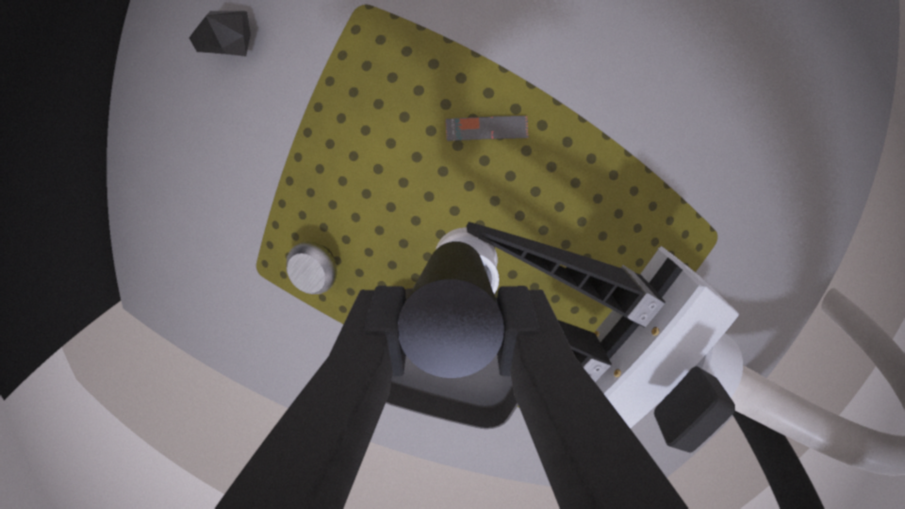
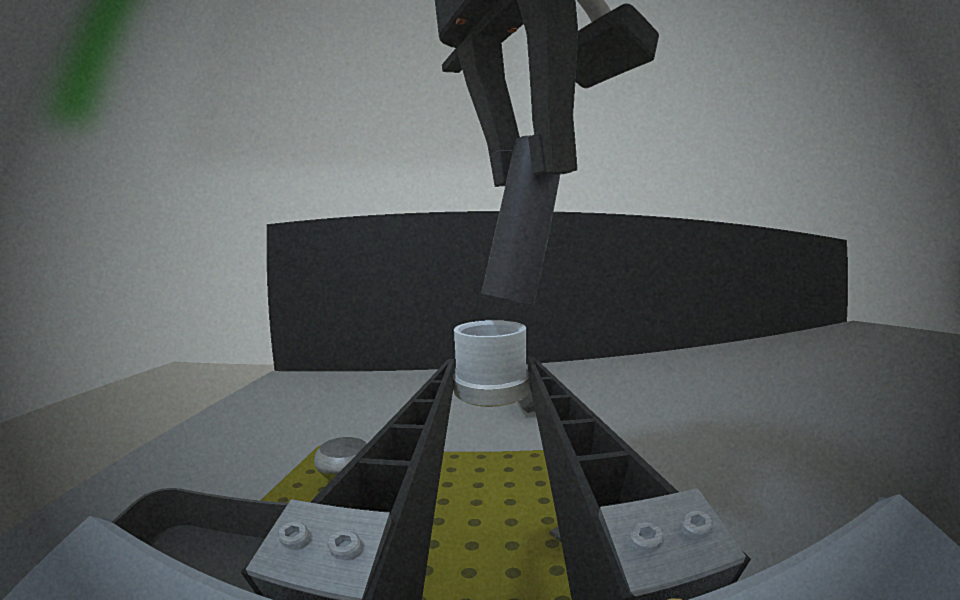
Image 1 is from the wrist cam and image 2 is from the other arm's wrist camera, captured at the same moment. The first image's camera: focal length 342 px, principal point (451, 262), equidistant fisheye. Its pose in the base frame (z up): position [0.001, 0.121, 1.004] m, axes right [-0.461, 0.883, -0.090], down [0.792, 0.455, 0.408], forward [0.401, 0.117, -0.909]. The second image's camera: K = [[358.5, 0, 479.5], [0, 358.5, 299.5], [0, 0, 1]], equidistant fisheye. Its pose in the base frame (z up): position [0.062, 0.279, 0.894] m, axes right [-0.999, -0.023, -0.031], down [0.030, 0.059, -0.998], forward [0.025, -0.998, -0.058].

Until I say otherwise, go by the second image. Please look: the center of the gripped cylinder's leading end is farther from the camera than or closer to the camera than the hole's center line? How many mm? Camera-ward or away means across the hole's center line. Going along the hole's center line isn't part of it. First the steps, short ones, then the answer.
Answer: The second image: tip at (507, 299), hole at (489, 328)
The first image: tip at (455, 268), hole at (467, 281)
Let g be the gap along the axis, d the offset away from the second image's camera, and s the offset to the right in the second image
s ≈ 7.0 mm
In the second image it looks 10.9 mm out along the axis: 0.97 g + 0.23 d - 0.01 s = 10.9
In the first image it looks -4.1 mm across the axis (right is positive): -0.83 d + 0.55 s = -4.1
Solving: g = 9.0 mm, d = 9.6 mm
Answer: farther, 9.6 mm
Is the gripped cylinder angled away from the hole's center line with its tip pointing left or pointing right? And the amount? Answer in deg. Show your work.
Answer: Tip at (507, 299)
50 mm back along its center line: (533, 180)
If it were straight, that would be at (503, 171)
The difference has a component of 30.6 px right
At about 2.5 px/mm, that's 30.6 / 2.5 = 12.2 mm
Its back end leans asin(12.2 / 50) = 14° that way, so its tip points left
Answer: left, 14°
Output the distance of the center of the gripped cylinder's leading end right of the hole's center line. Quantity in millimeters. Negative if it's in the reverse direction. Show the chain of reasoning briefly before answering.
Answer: Tip at (507, 299), hole at (489, 328)
Gap along the axis ≈ 9.0 mm
Pushed straight in, it lands at (508, 321)
Its miss has a component of 18.3 px right
Scale that way ≈ 2.61 px/mm
Offset = 18.3 / 2.61 = 7.0 mm
Answer: 7.0
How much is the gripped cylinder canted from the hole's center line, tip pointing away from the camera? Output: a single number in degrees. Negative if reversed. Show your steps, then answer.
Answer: If it were straight, the gripped cylinder would be seen about 81° from end-on
It's seen about 91° from end-on
Its back end leans 91 - 81 = 10° farther from the camera, so its tip points closer to the camera
Answer: -10
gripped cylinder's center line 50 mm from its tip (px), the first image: (452, 308)
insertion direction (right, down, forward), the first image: [0.01, -0.45, 0.89]
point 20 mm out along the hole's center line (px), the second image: (488, 274)
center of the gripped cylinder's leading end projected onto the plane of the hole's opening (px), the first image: (455, 258)
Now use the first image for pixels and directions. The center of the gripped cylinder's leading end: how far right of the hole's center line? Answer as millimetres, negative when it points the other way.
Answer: -4.4
